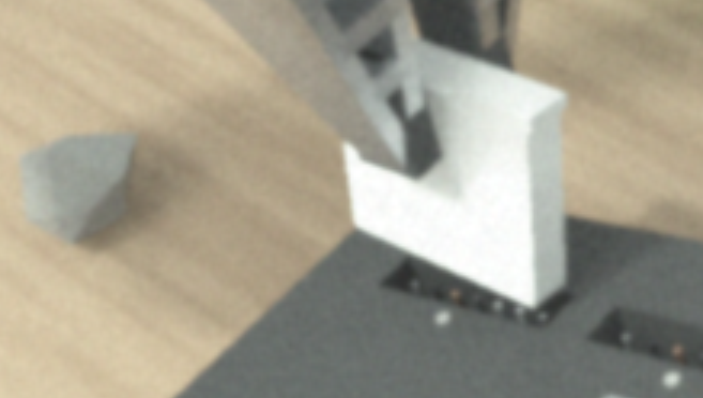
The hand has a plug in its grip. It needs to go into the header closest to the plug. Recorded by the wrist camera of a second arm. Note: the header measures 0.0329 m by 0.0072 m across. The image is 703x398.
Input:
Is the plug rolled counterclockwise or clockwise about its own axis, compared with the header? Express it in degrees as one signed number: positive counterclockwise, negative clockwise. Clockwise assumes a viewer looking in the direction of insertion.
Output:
0

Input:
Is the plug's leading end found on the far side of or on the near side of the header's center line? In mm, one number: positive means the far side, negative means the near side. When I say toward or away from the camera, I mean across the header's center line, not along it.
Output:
-0.2

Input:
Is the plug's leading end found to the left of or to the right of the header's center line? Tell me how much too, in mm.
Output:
right, 0.1 mm

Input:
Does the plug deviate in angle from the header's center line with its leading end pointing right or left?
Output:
left

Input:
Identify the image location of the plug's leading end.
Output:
(458, 254)

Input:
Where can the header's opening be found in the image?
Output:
(472, 290)

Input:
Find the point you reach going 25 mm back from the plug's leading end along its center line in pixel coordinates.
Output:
(444, 92)

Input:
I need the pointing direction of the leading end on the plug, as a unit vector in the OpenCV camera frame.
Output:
[0.03, 0.74, 0.68]

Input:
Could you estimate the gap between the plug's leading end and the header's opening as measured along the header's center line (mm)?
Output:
6.4 mm

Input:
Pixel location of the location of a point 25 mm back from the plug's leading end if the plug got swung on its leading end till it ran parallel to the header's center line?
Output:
(390, 101)

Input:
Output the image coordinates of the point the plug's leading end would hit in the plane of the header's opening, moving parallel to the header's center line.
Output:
(473, 290)

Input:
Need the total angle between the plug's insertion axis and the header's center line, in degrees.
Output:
16°
